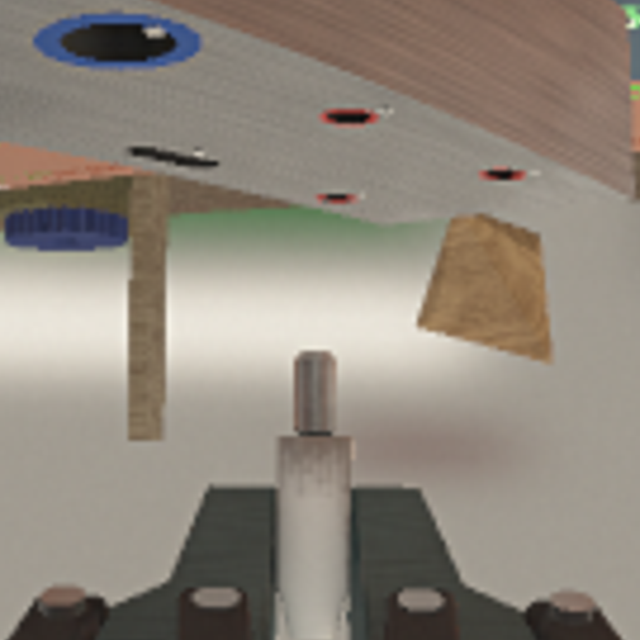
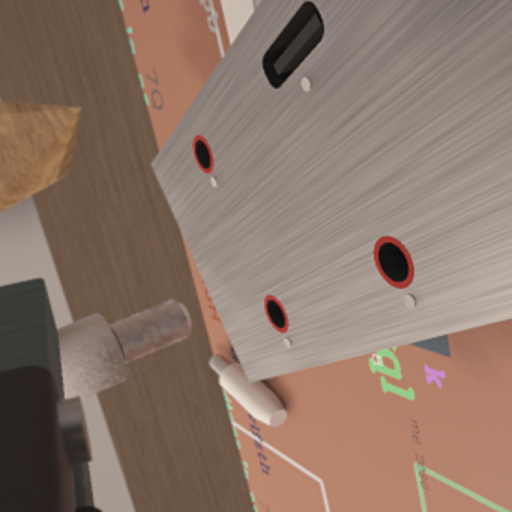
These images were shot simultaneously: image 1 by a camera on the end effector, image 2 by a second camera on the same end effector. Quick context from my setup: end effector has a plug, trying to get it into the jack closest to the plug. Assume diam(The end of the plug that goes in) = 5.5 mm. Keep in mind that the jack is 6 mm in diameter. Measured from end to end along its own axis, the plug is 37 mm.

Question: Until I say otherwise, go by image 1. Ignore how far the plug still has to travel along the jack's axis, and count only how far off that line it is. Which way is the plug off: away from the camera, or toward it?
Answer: away
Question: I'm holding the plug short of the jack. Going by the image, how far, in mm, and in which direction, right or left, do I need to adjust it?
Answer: 3.9 mm, right
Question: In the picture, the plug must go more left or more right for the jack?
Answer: More right
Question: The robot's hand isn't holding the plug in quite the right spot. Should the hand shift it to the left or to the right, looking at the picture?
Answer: It should shift it to the right.
